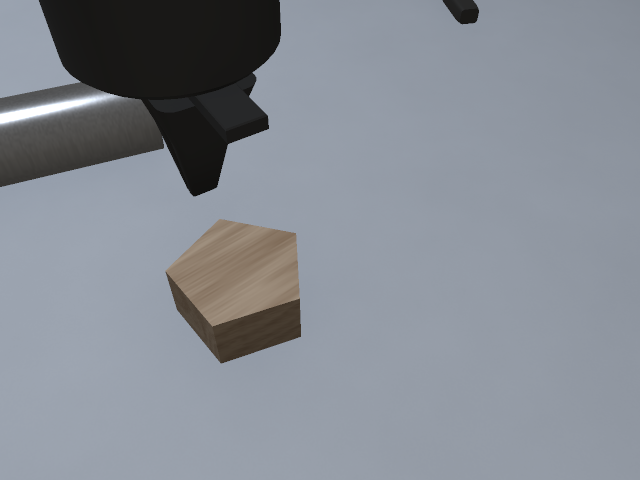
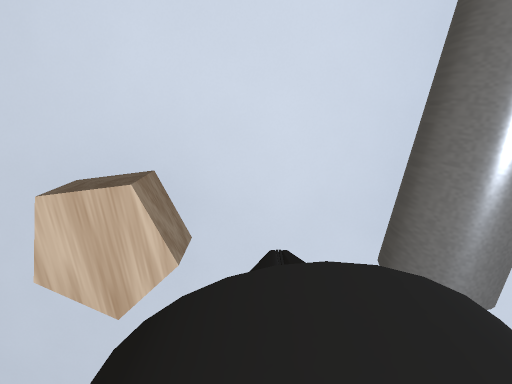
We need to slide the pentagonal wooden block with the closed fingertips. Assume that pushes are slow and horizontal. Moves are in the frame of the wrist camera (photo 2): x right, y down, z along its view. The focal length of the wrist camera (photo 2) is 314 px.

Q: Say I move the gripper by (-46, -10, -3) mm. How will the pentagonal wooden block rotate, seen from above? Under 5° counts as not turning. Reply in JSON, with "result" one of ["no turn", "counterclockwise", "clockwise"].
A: {"result": "no turn"}

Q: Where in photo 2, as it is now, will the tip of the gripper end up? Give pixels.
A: (163, 238)

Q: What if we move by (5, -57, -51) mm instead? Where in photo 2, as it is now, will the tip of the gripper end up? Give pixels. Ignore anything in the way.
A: (314, 76)
